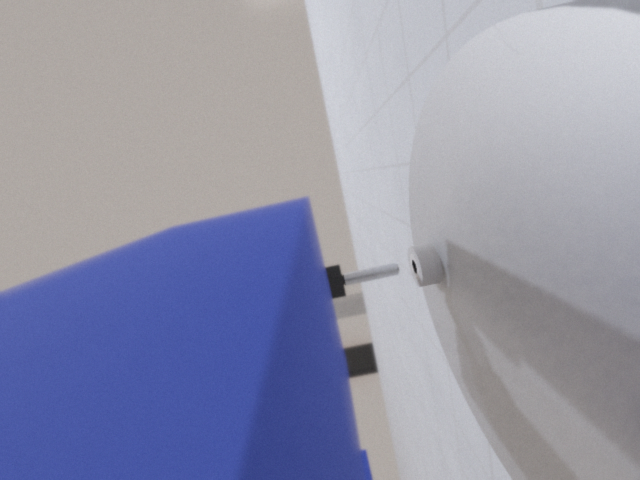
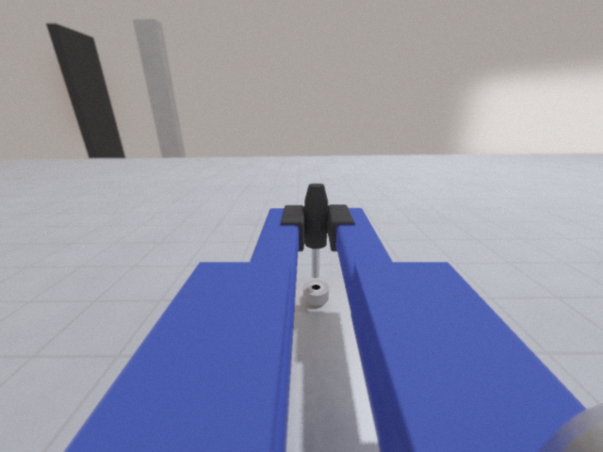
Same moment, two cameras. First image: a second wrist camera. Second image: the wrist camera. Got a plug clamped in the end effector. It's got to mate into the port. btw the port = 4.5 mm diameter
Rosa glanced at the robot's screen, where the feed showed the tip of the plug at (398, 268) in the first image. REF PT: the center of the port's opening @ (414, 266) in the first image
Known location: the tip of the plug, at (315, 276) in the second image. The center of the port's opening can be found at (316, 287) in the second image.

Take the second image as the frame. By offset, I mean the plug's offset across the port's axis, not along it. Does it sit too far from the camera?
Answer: Yes.
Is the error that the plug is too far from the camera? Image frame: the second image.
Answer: Yes
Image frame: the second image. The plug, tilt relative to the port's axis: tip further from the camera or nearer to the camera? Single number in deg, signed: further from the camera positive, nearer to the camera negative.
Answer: 0
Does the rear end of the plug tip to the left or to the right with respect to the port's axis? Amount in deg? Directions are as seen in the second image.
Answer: 0 degrees
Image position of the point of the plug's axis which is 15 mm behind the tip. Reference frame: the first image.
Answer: (352, 278)
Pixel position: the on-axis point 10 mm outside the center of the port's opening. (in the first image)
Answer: (382, 273)
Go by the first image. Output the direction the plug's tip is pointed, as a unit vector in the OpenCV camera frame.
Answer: [0.98, -0.21, -0.04]
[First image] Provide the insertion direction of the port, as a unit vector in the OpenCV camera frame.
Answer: [0.98, -0.21, -0.04]
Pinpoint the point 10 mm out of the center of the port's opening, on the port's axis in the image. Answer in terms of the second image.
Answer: (316, 269)
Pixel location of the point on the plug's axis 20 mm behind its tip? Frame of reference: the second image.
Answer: (315, 240)
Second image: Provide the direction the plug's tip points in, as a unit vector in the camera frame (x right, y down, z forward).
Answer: [0.01, 0.92, 0.39]
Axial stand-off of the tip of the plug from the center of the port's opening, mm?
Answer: 4.6 mm
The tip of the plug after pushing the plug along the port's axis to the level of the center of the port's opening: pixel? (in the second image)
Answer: (315, 284)
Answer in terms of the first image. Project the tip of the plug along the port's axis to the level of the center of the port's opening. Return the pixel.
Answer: (412, 265)
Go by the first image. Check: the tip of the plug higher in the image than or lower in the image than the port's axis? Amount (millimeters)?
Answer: 0.5 mm higher
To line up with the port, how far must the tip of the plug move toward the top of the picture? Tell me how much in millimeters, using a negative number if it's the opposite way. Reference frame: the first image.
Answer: -0.5
